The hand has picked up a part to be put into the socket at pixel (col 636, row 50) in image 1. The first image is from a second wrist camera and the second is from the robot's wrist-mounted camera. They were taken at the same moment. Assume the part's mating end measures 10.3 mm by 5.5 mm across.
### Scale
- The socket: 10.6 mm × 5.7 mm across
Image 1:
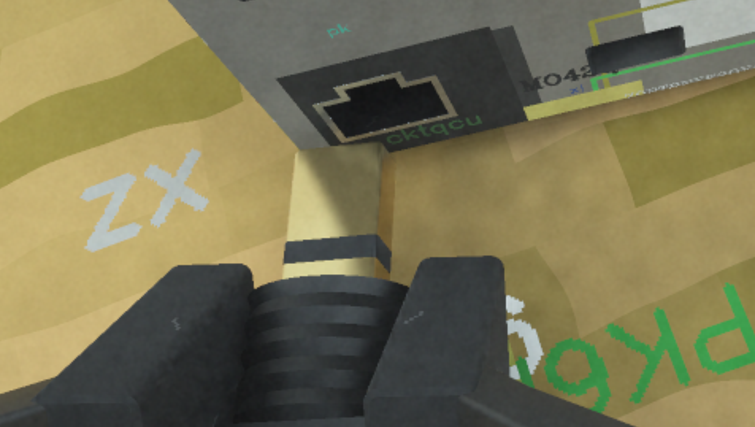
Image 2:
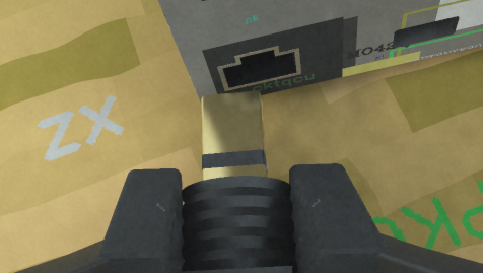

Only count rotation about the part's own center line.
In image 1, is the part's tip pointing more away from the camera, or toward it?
Away

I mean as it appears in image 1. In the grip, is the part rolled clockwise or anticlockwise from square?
Anticlockwise

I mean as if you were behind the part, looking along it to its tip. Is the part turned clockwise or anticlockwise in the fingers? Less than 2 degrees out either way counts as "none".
Anticlockwise
